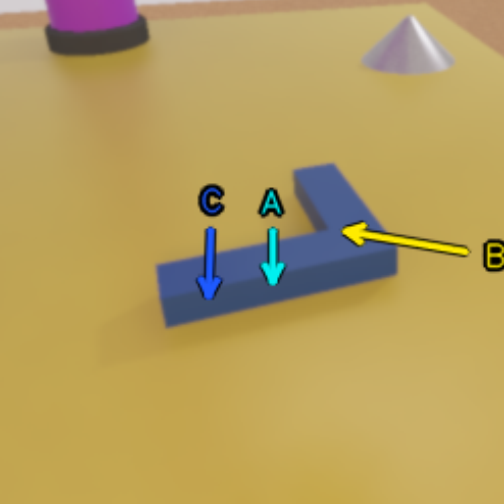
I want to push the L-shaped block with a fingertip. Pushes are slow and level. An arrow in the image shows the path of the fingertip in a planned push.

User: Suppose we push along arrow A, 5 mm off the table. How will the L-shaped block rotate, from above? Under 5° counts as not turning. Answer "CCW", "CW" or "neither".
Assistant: CCW

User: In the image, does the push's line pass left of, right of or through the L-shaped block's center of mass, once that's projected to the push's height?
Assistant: Left of it

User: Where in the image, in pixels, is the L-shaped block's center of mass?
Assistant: (301, 242)

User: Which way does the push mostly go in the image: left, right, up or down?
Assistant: down

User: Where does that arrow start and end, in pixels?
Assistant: From (272, 230) to (272, 281)
